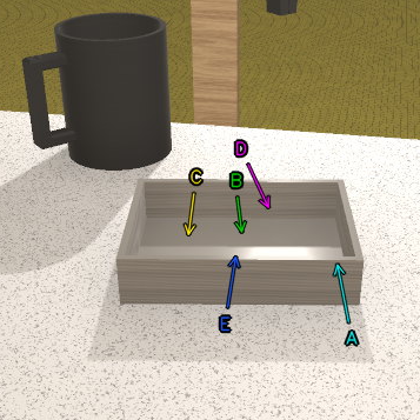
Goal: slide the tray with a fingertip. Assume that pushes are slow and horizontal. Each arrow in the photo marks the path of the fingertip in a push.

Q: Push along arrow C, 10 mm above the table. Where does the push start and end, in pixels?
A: From (194, 193) to (188, 234)

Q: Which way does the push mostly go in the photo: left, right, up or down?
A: down

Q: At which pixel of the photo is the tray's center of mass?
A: (240, 244)

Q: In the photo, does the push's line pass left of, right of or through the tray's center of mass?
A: Left of it

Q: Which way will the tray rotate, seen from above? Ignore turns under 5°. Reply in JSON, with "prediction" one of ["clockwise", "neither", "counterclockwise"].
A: {"prediction": "counterclockwise"}
